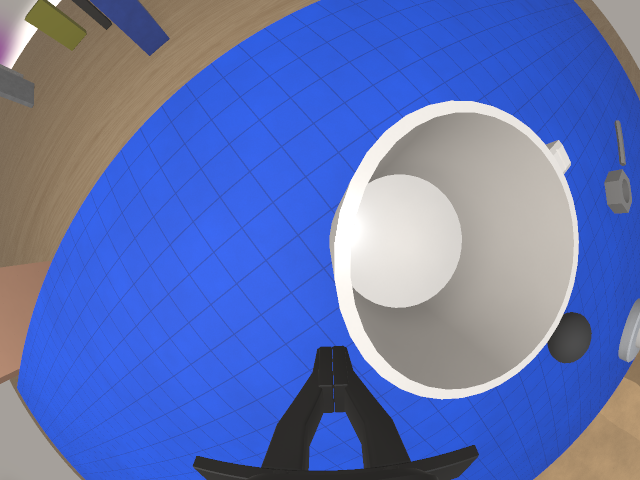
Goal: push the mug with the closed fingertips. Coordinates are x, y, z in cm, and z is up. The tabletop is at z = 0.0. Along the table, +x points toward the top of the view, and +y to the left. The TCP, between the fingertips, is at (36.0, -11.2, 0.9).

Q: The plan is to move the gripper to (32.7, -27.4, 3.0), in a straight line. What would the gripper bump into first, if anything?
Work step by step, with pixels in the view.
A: Path of the gripper's tip: (332, 360) to (548, 380)
Height above the table: 0.9 cm to 3.0 cm
Nothing is in the way.
Answer: Nothing

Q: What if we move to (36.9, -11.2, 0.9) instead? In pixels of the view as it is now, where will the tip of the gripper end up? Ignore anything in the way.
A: (332, 347)

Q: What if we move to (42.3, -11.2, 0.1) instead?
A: (333, 252)

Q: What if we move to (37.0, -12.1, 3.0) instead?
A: (351, 364)

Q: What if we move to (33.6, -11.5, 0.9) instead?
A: (336, 393)
